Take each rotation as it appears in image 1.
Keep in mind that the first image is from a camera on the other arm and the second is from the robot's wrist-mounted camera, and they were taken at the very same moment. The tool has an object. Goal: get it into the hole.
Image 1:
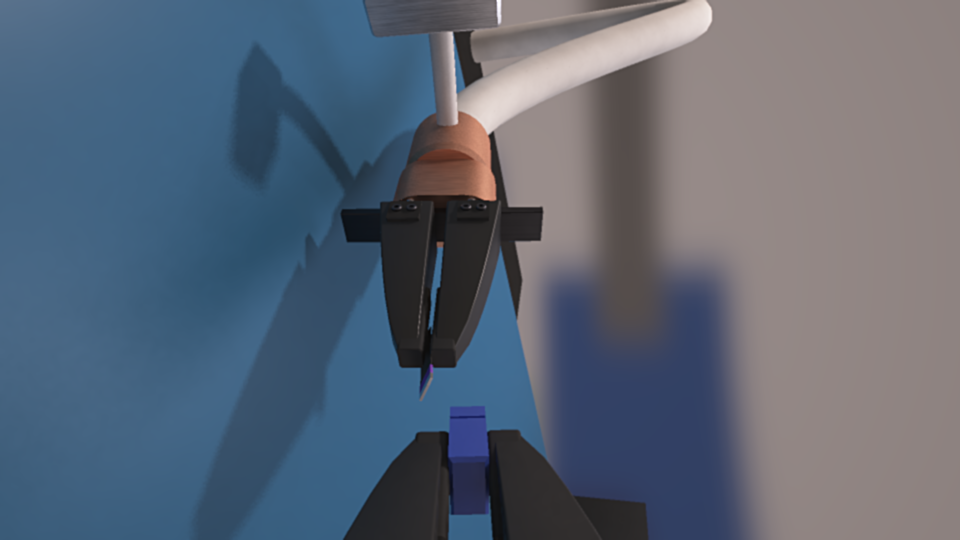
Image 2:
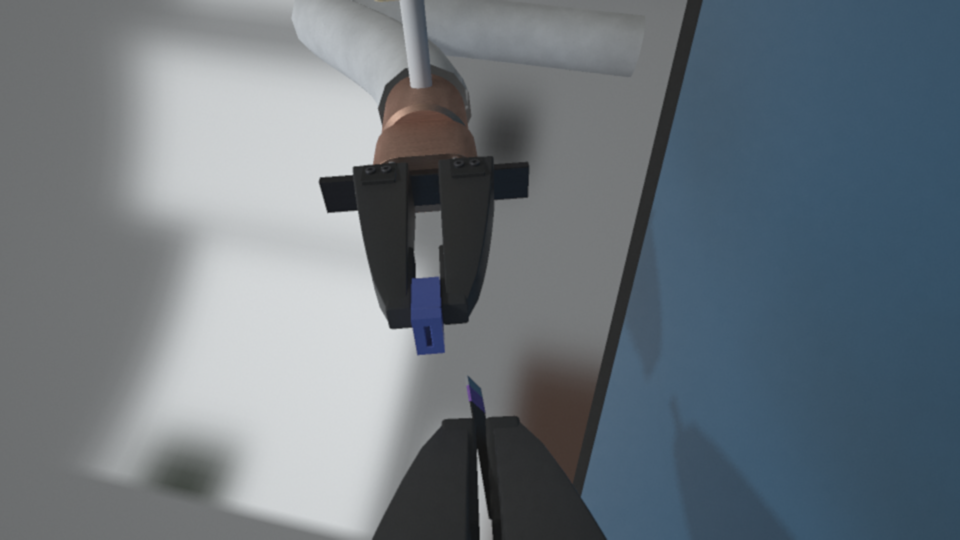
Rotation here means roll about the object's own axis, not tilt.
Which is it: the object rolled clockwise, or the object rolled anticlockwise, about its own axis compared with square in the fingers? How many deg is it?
Clockwise, 26°

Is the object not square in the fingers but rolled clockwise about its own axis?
Yes
